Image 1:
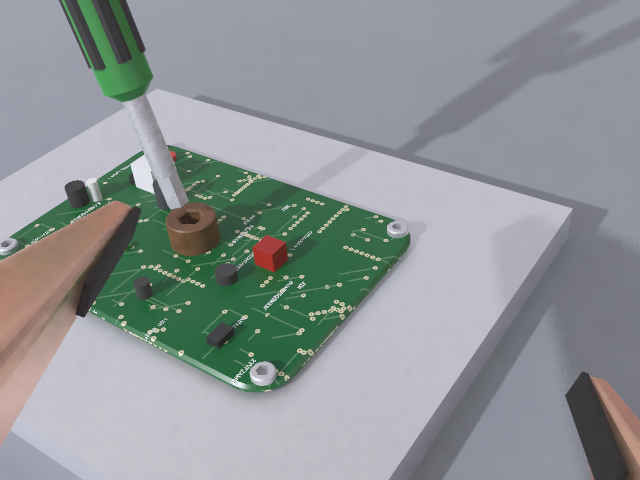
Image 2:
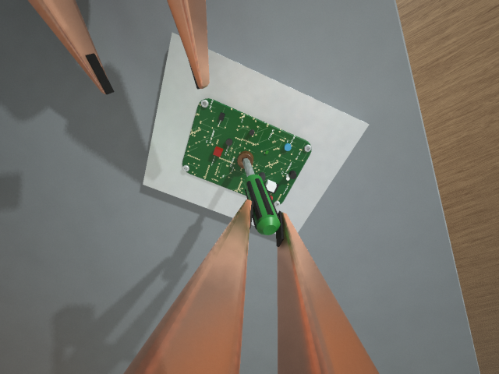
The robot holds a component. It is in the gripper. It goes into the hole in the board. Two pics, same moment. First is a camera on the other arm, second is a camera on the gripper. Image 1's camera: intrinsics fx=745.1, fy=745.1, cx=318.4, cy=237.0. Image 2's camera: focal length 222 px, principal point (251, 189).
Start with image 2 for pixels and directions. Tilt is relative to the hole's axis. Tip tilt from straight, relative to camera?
2° toward the camera.
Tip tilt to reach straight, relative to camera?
2° away from the camera.
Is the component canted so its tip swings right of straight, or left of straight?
Left
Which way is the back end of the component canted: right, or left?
It's canted right.
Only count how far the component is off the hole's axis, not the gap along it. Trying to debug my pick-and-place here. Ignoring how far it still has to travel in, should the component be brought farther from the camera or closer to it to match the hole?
Farther
